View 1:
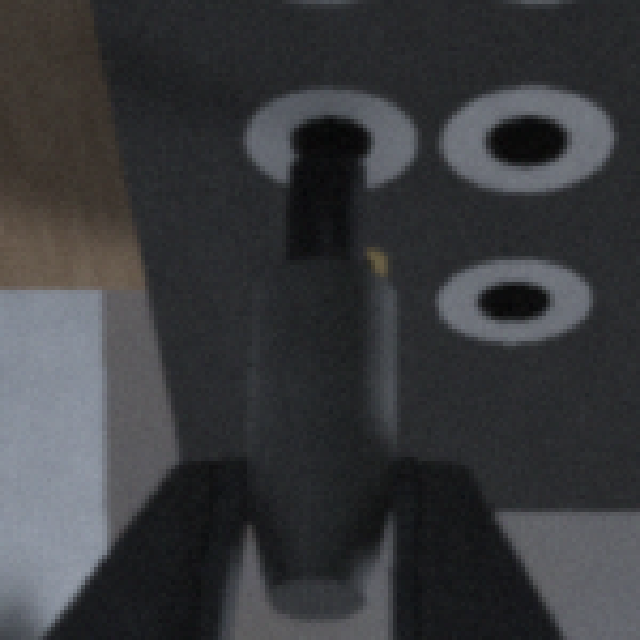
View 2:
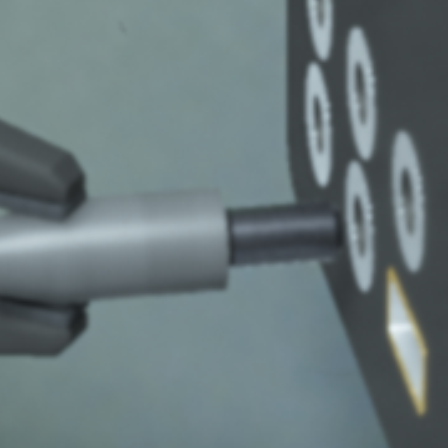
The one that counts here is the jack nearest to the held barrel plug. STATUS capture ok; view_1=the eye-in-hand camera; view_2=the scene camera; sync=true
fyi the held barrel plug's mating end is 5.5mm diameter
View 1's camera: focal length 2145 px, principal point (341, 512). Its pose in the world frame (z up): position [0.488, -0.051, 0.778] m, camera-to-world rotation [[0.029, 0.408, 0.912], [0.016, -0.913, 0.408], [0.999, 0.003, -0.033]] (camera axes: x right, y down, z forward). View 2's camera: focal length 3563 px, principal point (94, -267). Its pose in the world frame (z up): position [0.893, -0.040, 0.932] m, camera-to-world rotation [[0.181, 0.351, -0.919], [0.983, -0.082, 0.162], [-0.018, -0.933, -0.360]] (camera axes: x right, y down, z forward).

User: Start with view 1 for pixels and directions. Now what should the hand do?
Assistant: It's lined up and straight, so push it straight in.
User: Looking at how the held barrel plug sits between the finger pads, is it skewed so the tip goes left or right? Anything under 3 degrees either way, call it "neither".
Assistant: neither
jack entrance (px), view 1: (331, 141)
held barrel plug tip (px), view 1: (328, 164)
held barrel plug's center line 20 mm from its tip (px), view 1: (321, 415)
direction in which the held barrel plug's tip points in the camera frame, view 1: [0.02, -0.89, 0.46]
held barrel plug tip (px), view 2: (339, 229)
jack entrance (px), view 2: (359, 226)
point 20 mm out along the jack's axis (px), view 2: (143, 243)
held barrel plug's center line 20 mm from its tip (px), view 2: (123, 246)
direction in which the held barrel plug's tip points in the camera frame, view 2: [0.99, -0.06, 0.11]
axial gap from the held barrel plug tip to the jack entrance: 1.9 mm
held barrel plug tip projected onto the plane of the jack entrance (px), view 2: (359, 227)
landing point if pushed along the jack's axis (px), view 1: (328, 141)
